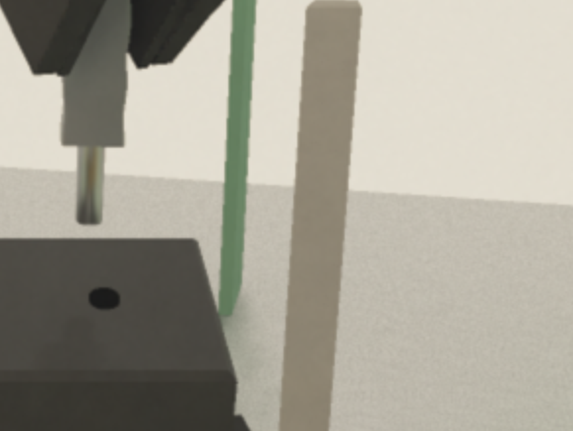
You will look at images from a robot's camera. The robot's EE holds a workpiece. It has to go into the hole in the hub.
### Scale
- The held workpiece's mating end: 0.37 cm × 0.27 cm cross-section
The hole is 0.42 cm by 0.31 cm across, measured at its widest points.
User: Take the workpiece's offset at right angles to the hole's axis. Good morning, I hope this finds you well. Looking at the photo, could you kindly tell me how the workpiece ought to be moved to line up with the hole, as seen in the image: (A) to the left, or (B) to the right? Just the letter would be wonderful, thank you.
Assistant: B

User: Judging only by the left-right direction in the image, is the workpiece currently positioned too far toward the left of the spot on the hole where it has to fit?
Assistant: Yes

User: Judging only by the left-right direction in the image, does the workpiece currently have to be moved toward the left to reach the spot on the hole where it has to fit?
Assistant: No

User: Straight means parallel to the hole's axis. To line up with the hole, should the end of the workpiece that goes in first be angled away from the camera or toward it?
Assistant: away

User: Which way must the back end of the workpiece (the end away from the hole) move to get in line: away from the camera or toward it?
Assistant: Toward it

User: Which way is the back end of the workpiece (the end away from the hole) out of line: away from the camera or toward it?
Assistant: Away from the camera

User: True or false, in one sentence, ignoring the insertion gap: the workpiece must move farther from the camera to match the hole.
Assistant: False, it must not move farther from the camera.

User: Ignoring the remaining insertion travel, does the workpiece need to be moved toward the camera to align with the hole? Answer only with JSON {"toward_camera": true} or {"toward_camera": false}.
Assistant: {"toward_camera": true}

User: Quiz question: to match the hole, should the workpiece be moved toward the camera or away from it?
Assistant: Toward it
